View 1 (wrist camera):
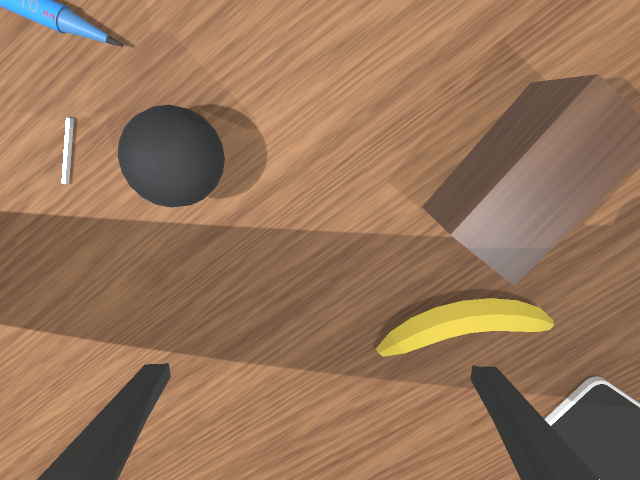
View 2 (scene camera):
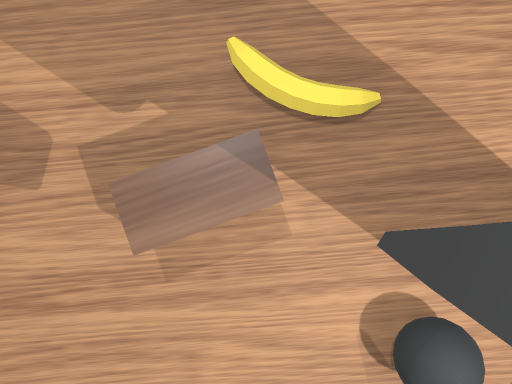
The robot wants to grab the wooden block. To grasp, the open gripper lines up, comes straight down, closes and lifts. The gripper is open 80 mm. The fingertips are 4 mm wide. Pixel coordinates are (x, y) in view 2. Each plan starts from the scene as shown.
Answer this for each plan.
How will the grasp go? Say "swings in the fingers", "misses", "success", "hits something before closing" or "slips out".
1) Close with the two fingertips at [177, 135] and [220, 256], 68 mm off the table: misses
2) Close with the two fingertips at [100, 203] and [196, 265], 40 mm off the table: slips out
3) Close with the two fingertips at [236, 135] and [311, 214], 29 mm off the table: slips out
